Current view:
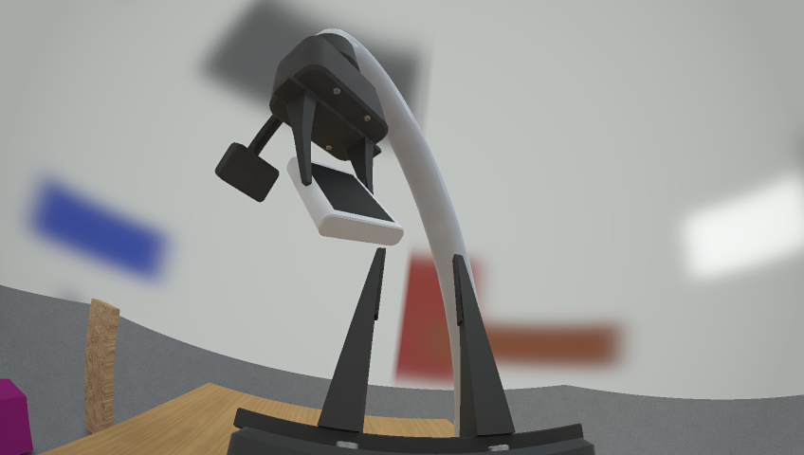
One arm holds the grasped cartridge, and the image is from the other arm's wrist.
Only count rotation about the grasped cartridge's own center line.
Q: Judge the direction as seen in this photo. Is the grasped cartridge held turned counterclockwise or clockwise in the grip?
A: Counterclockwise
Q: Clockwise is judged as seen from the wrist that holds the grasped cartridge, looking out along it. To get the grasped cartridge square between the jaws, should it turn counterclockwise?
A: Yes
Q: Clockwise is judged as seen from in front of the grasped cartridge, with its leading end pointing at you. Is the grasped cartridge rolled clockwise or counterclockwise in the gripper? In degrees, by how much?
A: Counterclockwise, 14.8°
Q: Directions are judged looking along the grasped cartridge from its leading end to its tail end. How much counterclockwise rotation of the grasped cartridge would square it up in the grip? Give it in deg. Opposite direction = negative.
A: -14.8
